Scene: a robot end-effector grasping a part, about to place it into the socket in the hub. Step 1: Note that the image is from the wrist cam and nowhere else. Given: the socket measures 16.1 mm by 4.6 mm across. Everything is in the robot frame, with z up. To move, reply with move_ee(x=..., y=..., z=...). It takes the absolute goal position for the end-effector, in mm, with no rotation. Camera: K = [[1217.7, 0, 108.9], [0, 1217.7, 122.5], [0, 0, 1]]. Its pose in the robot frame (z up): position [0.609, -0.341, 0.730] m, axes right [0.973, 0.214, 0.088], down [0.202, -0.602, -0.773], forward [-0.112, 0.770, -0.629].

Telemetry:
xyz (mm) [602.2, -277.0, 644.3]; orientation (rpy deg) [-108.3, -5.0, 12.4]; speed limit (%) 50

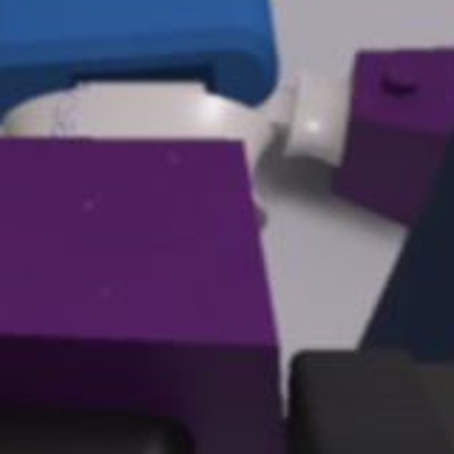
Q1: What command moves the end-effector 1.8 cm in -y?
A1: move_ee(x=602.2, y=-295.0, z=644.3)
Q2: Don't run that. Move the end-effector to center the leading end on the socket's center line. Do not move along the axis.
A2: move_ee(x=602.6, y=-276.7, z=642.6)
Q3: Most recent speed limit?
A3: 50%
